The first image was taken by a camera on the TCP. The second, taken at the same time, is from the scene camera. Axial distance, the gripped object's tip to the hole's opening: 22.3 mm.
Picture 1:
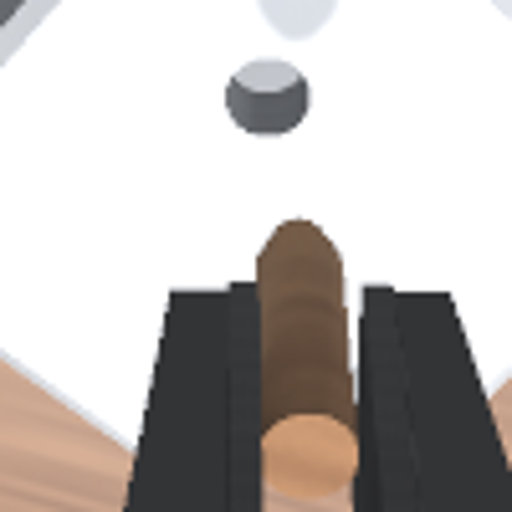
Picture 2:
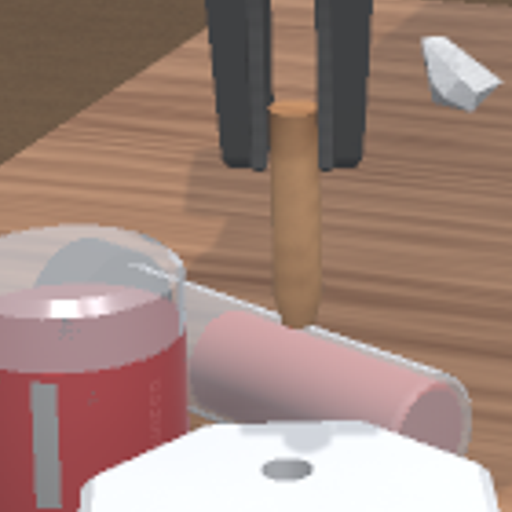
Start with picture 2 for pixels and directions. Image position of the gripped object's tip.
[298, 322]

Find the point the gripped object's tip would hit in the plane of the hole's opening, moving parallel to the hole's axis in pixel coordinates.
[301, 476]

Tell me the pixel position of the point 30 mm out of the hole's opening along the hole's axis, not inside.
[282, 261]

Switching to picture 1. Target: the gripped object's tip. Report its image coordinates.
[298, 244]

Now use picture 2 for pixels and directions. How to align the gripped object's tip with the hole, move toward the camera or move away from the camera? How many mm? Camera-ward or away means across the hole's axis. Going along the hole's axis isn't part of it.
Away, 2.3 mm

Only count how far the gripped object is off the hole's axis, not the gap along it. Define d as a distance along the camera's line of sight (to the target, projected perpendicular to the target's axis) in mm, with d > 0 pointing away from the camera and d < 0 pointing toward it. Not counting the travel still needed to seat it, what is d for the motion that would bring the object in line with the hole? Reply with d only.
2.3

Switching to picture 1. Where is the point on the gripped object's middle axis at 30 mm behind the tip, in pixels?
[308, 456]

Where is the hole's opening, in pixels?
[267, 97]

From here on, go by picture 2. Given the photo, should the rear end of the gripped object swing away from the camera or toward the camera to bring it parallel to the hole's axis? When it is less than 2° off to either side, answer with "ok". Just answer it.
ok

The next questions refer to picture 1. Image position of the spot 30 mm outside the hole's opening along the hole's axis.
[272, 266]

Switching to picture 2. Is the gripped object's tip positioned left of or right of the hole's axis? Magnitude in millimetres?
Right, 2.0 mm

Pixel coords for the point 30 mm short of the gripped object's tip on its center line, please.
[294, 107]

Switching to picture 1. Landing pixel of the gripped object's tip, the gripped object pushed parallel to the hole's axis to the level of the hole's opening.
[292, 122]

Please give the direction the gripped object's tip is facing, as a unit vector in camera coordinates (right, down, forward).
[-0.01, -0.54, 0.84]

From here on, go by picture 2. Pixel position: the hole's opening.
[287, 469]

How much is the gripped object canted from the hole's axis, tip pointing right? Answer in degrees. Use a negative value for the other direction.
0.0

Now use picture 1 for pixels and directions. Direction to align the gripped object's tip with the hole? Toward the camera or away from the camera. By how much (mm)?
Toward, 2.3 mm

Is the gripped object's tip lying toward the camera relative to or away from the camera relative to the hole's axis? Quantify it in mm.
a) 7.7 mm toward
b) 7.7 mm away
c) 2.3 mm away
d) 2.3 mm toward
c
